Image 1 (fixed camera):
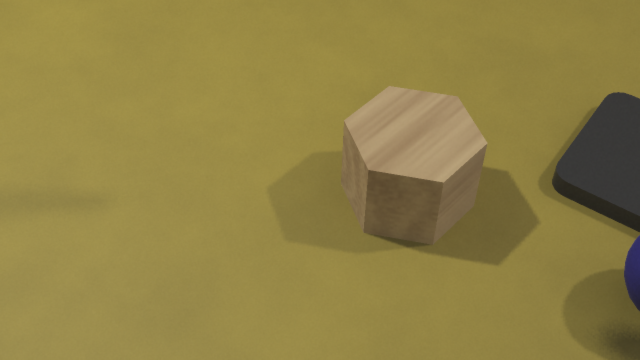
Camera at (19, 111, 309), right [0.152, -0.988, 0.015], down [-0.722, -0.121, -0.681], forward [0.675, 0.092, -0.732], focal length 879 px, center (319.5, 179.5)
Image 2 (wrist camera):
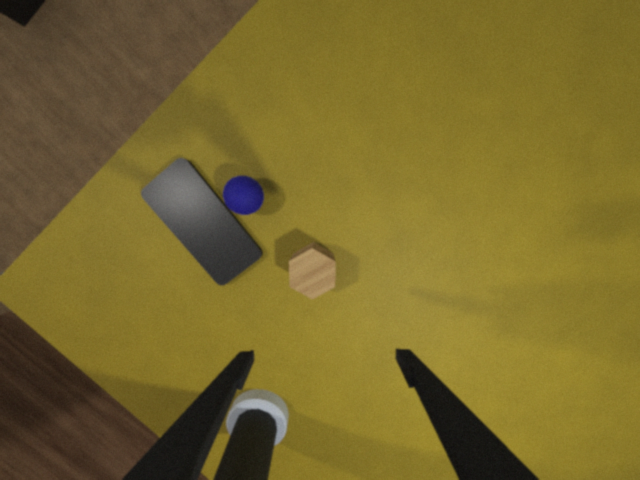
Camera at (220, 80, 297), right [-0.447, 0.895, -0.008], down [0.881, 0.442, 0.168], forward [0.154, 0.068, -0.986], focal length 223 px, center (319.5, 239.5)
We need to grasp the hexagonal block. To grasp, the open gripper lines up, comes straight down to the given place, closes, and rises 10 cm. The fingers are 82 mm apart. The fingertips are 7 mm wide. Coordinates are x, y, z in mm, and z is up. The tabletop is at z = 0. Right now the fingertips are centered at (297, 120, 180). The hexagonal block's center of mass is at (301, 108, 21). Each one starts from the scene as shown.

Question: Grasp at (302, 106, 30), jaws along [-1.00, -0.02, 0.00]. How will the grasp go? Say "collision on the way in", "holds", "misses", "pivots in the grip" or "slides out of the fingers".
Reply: holds

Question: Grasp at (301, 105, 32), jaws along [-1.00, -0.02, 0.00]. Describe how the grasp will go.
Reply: It's held firmly, and lifts cleanly.

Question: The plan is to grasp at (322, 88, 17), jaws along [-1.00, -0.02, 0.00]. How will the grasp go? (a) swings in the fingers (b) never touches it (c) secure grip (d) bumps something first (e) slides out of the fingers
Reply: d

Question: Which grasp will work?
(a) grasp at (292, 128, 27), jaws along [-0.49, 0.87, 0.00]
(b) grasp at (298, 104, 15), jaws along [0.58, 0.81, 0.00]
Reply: (b)

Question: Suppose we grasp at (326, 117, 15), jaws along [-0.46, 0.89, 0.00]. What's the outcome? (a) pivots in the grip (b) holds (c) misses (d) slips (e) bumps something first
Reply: d

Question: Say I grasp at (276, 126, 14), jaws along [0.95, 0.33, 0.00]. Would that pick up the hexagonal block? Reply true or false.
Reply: false

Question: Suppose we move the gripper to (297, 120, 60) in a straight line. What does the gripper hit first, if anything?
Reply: Nothing

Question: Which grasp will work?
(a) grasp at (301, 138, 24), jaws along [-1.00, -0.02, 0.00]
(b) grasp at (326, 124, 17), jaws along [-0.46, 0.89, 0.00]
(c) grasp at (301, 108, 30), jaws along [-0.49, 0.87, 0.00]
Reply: (c)

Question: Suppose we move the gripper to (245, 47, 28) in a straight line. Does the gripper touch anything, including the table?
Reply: Yes.

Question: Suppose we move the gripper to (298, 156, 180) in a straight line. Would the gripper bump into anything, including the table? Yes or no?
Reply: No
